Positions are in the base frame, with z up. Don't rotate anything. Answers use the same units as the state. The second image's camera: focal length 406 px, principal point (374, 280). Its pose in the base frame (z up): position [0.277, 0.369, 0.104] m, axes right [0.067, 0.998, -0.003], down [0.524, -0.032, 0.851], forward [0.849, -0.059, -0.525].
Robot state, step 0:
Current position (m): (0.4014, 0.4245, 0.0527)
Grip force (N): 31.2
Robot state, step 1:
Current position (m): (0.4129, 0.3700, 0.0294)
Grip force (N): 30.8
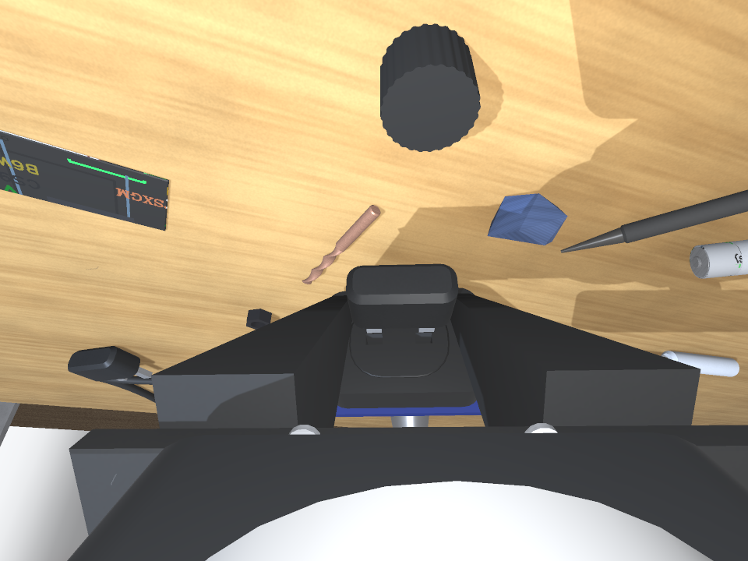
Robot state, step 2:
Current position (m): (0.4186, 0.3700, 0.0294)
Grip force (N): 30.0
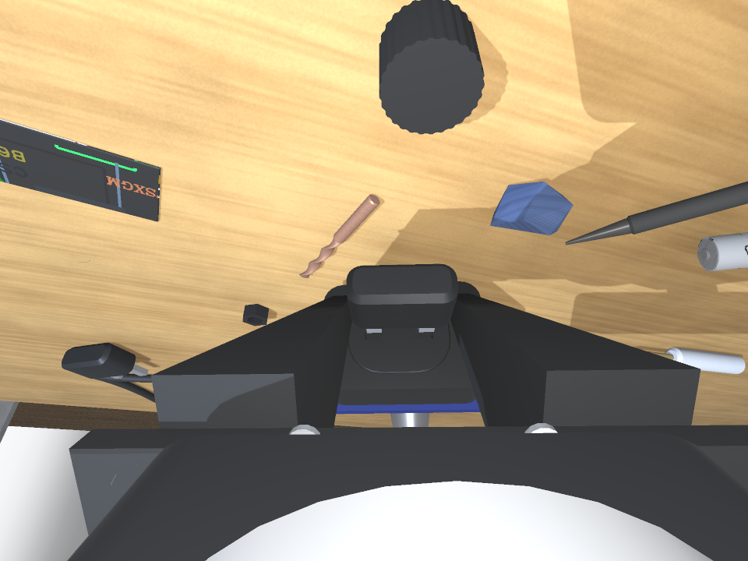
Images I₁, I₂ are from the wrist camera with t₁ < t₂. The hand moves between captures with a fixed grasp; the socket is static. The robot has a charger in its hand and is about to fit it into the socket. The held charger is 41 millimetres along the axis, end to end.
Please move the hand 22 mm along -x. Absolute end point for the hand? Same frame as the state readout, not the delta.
(0.3966, 0.3700, 0.0294)

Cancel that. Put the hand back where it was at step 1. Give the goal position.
(0.4129, 0.3700, 0.0294)
